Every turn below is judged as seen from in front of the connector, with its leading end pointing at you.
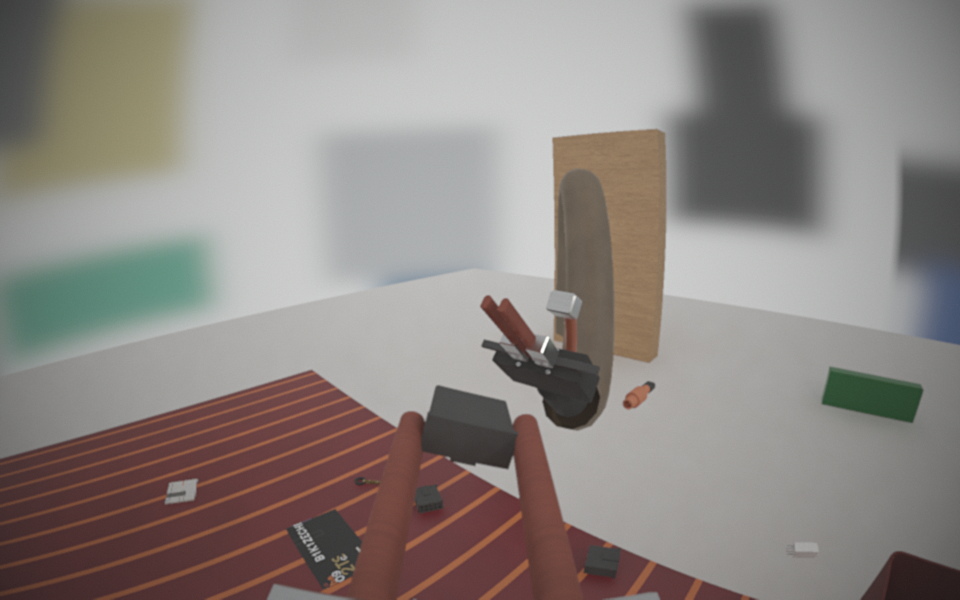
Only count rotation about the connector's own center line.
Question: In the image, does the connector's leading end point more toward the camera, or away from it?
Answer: Away

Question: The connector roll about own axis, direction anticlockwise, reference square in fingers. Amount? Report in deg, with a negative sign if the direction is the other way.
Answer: 13

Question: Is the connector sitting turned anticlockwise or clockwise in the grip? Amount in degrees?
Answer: Anticlockwise, 13°
